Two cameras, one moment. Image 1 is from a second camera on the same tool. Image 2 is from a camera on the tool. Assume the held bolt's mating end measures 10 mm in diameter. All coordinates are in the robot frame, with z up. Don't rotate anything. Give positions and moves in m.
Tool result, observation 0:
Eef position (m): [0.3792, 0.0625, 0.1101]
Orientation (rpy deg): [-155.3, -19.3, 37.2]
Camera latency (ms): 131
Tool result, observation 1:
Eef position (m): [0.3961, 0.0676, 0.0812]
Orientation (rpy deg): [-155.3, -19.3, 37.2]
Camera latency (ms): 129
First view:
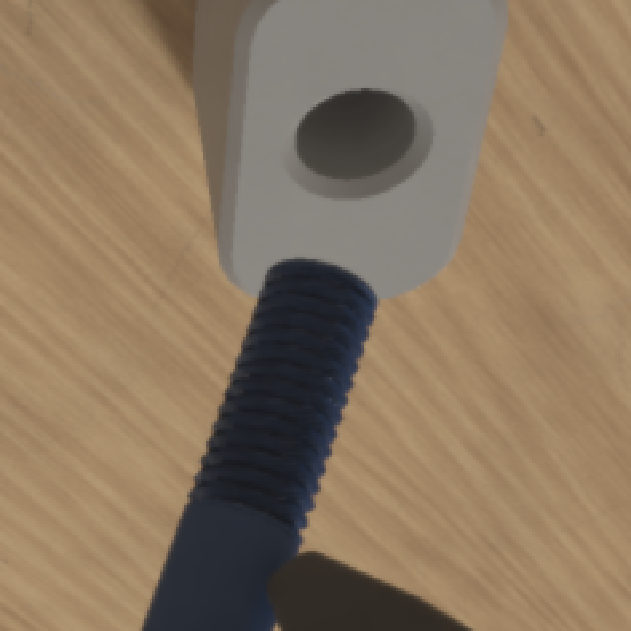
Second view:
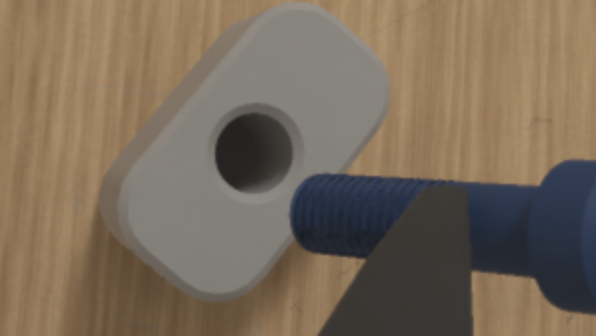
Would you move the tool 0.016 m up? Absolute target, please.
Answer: [0.3961, 0.0676, 0.0972]
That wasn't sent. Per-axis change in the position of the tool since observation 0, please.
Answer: [0.0169, 0.0051, -0.0289]
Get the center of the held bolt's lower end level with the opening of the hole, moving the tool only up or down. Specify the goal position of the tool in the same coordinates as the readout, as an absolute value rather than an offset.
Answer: [0.3961, 0.0676, 0.0591]
